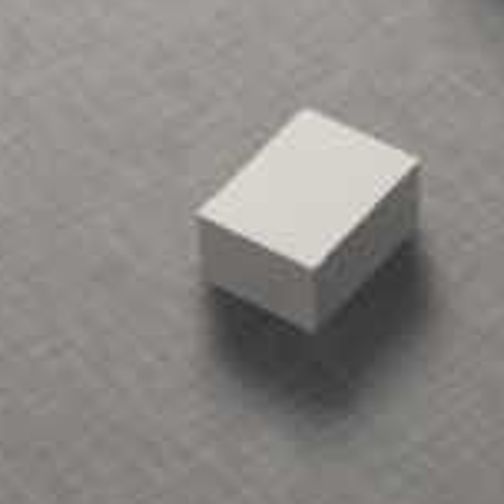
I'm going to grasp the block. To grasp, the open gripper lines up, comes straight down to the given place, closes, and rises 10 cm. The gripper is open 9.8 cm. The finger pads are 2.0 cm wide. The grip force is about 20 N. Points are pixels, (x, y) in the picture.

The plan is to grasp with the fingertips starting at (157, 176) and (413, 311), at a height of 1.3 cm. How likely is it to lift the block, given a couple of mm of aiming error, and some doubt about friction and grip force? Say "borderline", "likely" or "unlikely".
likely
